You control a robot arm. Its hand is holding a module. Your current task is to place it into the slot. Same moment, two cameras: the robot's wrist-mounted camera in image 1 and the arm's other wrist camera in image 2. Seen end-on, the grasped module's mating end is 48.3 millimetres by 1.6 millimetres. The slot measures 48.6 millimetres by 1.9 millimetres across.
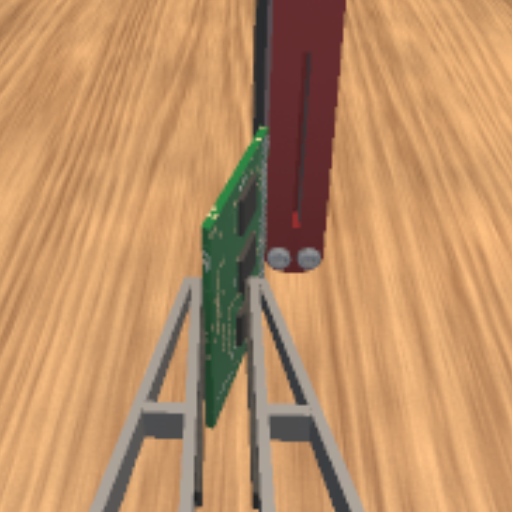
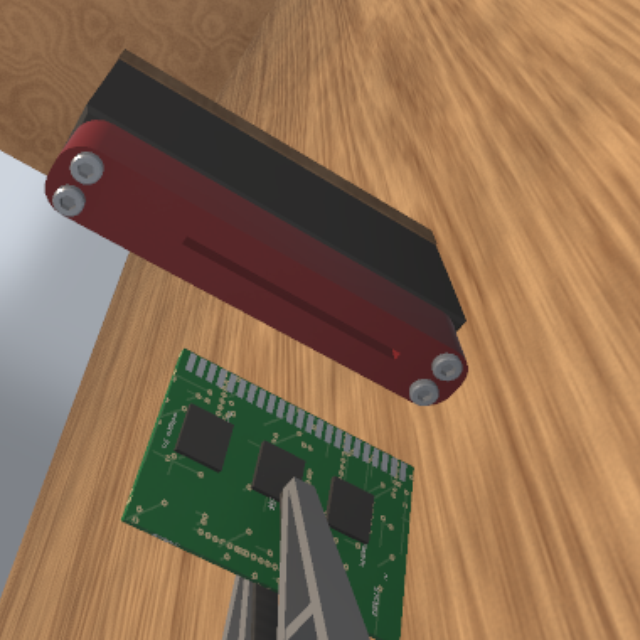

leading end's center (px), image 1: (262,223)
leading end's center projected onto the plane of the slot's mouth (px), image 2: (297,351)
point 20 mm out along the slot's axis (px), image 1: (311,203)
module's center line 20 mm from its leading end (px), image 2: (279,514)
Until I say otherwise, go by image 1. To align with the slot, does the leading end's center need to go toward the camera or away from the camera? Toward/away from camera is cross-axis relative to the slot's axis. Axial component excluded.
toward
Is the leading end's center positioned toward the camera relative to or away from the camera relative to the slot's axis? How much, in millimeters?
away, 5.6 mm
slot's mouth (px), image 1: (301,146)
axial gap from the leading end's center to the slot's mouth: 18.0 mm
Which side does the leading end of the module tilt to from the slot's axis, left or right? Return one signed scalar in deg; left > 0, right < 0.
-20.2
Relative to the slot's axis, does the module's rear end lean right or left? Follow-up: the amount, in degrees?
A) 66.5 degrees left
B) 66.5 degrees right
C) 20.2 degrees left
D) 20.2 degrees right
C
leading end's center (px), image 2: (300,410)
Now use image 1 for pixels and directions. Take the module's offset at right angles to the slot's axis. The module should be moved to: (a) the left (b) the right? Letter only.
b
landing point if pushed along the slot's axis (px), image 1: (258,170)
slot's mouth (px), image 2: (294,300)
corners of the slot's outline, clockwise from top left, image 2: (187,236), (399,353), (393,359), (182,244)
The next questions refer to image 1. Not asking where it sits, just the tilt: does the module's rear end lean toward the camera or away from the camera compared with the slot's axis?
toward
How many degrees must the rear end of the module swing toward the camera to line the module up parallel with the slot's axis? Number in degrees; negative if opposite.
-3.7
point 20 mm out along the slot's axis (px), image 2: (297,362)
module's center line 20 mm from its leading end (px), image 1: (230,290)
